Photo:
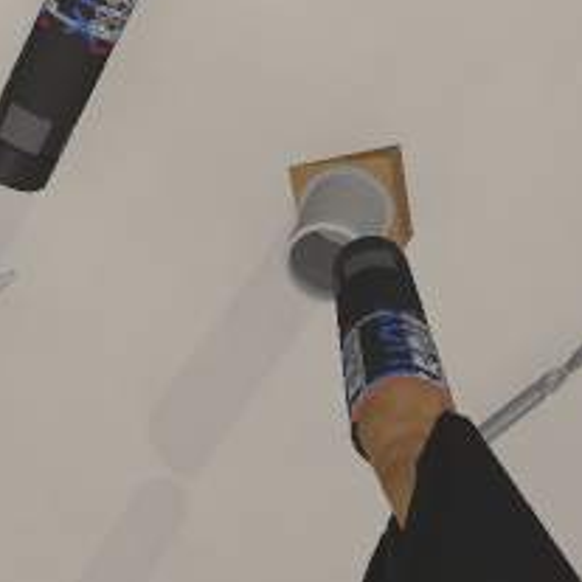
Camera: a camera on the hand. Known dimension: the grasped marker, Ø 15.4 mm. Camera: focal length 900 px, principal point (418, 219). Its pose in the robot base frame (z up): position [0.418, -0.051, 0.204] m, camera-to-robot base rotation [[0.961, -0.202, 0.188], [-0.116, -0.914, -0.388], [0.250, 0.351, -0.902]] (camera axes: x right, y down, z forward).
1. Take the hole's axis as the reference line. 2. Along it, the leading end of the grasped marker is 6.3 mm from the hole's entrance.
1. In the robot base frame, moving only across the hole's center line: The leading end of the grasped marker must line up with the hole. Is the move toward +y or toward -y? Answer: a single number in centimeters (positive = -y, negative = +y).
0.13
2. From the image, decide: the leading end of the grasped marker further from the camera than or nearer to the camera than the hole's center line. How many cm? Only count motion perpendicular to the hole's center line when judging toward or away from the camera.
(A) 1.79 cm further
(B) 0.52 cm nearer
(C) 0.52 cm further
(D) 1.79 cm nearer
B
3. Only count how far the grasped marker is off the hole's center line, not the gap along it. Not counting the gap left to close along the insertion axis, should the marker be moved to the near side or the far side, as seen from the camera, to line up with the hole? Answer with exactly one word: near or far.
far
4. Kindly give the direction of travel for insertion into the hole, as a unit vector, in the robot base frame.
[0.31, 0.00, -0.95]
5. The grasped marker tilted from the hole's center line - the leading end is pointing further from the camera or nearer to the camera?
further
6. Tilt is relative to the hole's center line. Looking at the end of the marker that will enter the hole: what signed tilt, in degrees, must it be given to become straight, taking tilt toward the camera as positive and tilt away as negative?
7°
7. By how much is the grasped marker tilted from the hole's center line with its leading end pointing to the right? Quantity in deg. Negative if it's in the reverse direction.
-10
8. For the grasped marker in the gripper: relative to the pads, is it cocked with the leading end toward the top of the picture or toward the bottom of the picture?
down
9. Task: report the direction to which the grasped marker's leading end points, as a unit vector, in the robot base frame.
[0.11, -0.05, -0.99]
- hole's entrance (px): (326, 265)
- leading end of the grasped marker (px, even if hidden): (370, 269)
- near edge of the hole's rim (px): (336, 231)
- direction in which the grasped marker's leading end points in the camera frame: [-0.13, -0.33, 0.94]
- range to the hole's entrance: 19.0 cm
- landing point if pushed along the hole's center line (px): (373, 256)
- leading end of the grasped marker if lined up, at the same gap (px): (322, 279)
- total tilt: 12°
